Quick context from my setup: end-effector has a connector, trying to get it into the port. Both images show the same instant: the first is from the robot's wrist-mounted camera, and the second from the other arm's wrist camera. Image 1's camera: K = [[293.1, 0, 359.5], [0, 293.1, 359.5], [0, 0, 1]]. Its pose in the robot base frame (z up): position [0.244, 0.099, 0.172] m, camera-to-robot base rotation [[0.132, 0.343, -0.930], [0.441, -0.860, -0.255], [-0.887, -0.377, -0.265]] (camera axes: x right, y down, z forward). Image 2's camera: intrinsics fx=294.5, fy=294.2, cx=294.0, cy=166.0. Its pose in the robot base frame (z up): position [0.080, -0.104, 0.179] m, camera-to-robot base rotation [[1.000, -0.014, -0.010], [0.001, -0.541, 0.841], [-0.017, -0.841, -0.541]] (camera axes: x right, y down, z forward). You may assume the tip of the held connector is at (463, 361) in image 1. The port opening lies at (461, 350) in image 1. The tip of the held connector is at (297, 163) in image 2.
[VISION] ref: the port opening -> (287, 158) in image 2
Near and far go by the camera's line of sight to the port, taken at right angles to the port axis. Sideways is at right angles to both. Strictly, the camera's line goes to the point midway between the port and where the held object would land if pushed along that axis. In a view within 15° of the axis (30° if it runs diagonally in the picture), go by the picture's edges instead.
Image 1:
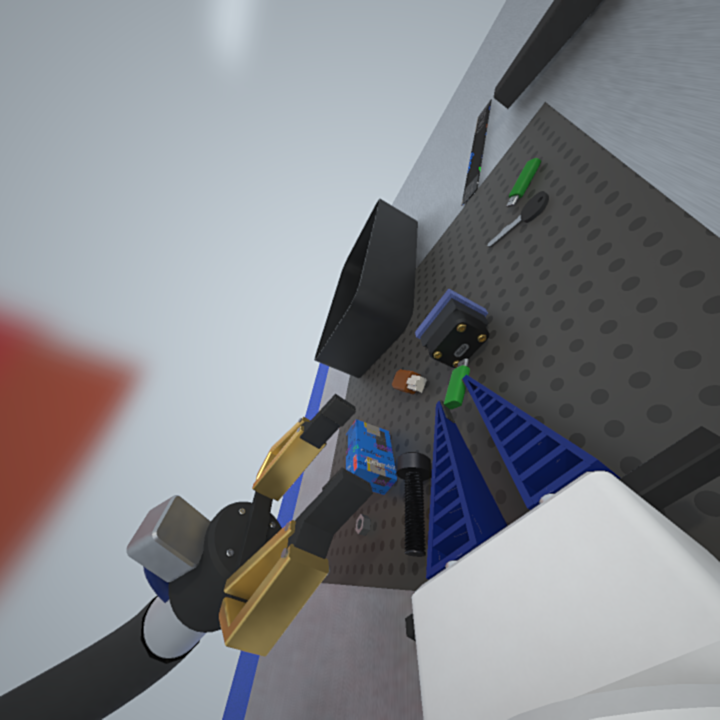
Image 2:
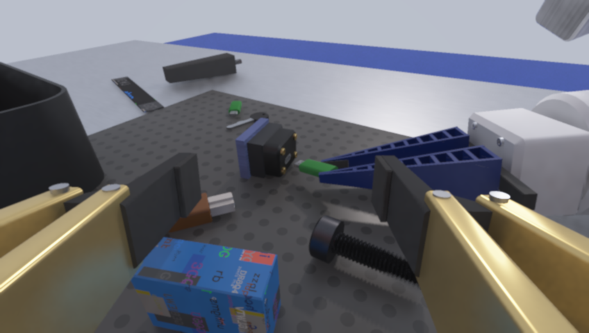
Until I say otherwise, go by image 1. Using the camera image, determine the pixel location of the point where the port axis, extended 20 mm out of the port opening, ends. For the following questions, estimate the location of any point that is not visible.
(469, 370)
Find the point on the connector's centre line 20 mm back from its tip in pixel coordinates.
(457, 387)
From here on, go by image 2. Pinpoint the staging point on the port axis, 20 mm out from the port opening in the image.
(313, 163)
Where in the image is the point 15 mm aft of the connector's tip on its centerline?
(312, 167)
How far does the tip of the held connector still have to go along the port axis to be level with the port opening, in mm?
8.5 mm
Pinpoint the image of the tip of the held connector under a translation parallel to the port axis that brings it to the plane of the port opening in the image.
(286, 161)
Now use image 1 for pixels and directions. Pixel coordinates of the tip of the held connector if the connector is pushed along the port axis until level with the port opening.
(460, 353)
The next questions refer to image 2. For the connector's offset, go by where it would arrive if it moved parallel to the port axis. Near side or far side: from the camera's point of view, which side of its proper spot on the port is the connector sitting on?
Near side
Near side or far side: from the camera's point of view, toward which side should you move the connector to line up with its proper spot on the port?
Far side
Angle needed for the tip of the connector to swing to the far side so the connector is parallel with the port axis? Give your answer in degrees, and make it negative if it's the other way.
-26
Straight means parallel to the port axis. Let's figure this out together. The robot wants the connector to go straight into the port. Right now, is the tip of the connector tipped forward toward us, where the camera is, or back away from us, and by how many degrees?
Back away from us, 26 degrees.
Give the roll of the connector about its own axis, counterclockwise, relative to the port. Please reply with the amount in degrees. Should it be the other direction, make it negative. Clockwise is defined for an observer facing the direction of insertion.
0
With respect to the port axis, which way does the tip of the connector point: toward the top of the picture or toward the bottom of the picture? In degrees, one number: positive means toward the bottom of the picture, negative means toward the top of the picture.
-4
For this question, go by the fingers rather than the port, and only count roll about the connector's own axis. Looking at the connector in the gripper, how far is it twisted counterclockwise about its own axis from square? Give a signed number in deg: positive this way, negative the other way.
7
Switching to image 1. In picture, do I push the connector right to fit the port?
Yes
